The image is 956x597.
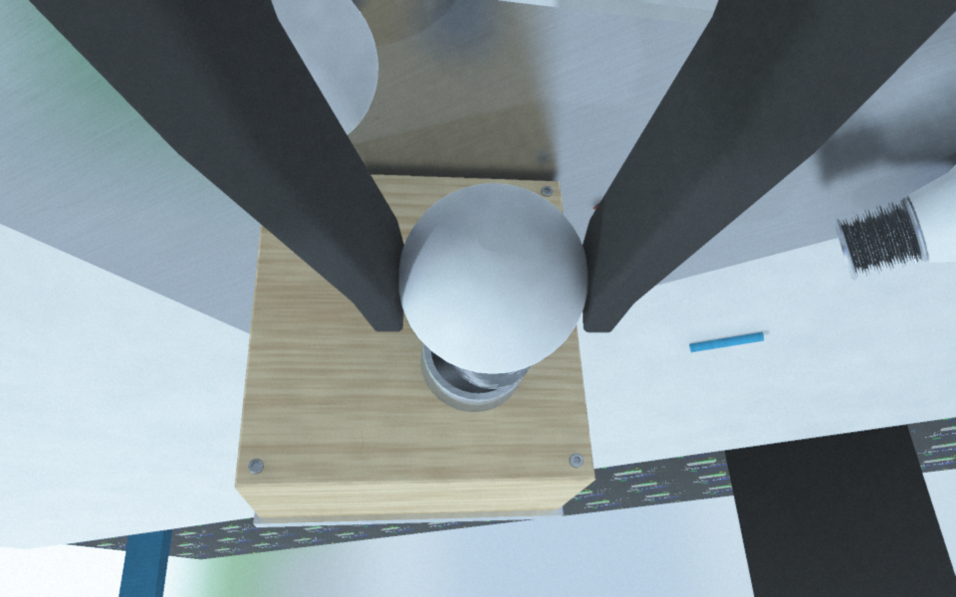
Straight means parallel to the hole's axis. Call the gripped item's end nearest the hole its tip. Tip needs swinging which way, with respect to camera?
Toward the camera.

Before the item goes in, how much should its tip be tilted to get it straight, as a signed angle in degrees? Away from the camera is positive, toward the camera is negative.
-8°

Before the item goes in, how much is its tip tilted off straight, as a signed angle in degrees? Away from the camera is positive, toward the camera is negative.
+8°

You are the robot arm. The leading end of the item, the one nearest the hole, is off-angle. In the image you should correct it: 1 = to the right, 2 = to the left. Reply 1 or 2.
2

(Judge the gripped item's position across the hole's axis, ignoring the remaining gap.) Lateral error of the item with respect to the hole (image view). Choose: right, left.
Right

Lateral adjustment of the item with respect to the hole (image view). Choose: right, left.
Left

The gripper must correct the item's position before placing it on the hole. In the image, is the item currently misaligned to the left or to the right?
To the right
